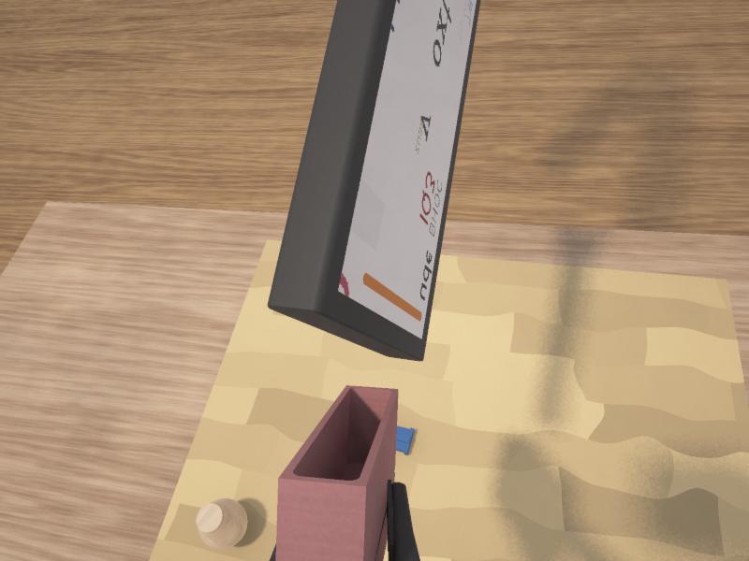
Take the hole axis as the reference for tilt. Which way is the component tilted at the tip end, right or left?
Left
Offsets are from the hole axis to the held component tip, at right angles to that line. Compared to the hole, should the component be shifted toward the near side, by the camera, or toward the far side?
Toward the far side, 1.1 mm.
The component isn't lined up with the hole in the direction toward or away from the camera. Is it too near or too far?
Too near
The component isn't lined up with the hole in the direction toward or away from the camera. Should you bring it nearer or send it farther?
Farther
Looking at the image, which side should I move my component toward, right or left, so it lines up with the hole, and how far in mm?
Left, 0.8 mm
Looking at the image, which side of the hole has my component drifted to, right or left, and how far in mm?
Right, 0.8 mm
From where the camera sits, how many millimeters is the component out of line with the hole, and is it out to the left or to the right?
0.8 mm, to the right
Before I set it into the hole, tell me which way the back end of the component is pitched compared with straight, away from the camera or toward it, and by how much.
Away from the camera by 16°
